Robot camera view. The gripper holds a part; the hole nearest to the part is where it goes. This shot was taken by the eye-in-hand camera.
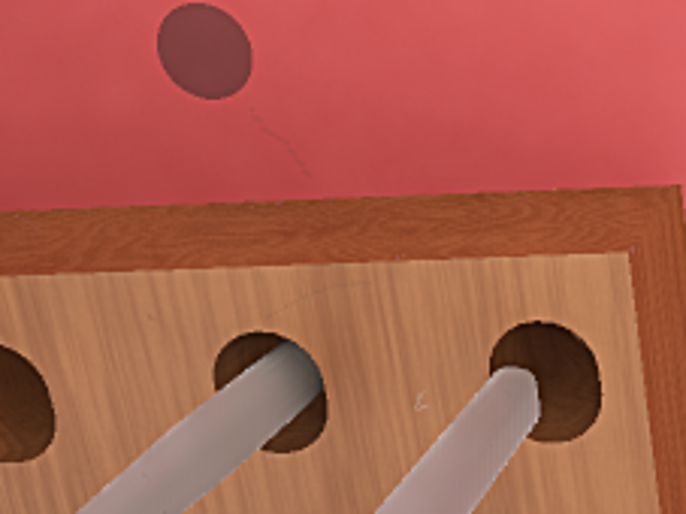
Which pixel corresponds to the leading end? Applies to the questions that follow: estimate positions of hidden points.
(522, 388)

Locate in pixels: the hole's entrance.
(545, 383)

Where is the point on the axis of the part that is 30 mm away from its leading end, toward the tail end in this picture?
(446, 484)

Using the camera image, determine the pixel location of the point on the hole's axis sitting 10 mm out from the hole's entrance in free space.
(524, 412)

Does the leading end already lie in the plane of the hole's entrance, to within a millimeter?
yes

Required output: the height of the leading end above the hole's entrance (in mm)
0 mm

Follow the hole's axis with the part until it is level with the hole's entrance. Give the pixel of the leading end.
(523, 387)

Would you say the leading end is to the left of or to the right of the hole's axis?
left

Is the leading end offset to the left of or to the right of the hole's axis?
left

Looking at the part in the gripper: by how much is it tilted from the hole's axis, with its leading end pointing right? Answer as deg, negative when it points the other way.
0.0
